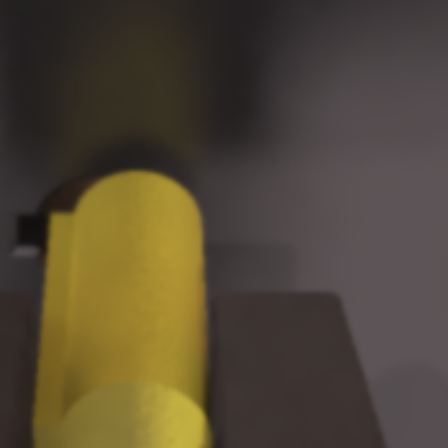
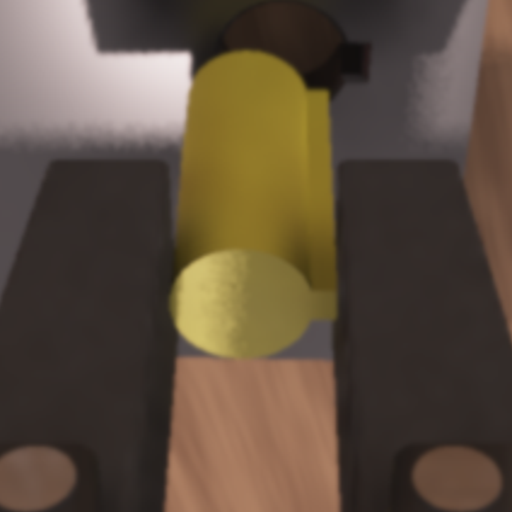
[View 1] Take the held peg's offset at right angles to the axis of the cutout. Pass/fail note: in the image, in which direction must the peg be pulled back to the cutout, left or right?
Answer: Left

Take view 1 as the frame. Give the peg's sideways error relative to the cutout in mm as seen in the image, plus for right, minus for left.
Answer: +2.8 mm

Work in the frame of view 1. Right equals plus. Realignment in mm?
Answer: -2.8 mm

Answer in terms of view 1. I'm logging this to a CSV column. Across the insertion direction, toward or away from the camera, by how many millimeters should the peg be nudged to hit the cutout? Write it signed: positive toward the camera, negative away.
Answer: -2.6
